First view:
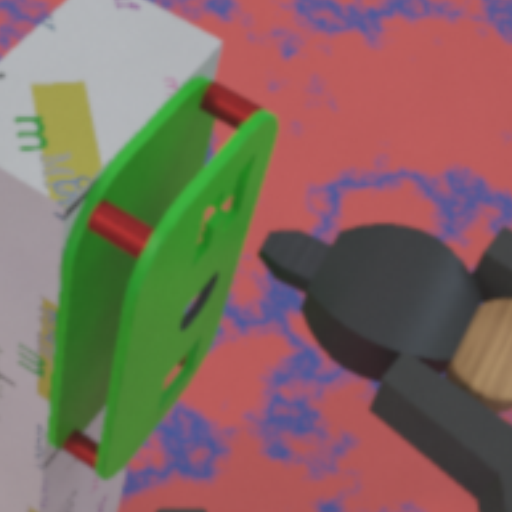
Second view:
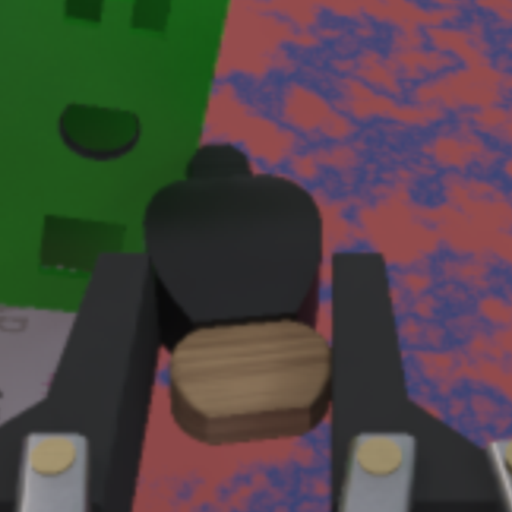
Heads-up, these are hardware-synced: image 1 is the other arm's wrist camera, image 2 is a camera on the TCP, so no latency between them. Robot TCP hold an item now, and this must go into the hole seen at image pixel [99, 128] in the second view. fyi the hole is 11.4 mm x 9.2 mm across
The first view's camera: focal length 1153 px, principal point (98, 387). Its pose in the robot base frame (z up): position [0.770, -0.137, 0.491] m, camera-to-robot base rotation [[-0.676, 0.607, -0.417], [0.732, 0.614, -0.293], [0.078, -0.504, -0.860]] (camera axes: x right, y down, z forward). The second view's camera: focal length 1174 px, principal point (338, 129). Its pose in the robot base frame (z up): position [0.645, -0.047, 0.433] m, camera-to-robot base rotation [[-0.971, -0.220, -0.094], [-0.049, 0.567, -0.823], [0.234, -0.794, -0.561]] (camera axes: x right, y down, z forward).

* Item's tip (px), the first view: (263, 243)
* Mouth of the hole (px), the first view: (199, 301)
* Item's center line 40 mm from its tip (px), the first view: (466, 341)
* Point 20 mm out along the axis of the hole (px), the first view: (295, 360)
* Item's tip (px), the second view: (215, 151)
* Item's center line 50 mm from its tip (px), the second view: (255, 407)
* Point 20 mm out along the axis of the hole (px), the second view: (87, 213)
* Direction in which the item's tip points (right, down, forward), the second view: [-0.18, -0.61, 0.78]
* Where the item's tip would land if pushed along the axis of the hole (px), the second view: (215, 141)
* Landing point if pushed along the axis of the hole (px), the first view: (251, 236)

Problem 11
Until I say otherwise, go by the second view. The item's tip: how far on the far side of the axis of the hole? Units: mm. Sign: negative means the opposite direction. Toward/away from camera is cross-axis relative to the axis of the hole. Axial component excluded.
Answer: 0.8

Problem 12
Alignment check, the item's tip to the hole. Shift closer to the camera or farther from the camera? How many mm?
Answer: Closer, 0.8 mm

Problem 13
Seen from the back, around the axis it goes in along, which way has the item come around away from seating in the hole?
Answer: Counterclockwise

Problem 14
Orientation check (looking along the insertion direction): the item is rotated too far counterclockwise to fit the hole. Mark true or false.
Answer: True

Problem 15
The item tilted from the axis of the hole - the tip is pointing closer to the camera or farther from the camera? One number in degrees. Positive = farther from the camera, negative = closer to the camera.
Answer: -1

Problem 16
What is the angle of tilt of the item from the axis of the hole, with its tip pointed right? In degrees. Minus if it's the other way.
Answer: -6

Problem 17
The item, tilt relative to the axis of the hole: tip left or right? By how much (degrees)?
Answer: Left, 6°

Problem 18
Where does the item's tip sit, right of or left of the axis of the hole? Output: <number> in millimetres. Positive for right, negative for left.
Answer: 17.8

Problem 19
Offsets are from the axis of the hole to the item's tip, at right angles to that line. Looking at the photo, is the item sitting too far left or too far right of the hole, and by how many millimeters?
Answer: Too far right, 17.8 mm

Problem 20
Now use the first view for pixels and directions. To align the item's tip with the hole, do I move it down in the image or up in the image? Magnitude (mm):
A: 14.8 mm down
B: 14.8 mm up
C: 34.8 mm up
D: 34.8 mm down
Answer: A

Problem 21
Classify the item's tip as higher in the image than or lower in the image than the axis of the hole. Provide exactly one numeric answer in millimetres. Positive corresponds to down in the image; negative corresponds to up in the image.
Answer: -14.8

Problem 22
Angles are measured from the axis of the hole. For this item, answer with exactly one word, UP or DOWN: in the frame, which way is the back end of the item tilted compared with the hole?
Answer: UP

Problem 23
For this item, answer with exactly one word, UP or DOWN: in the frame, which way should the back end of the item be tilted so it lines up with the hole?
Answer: DOWN
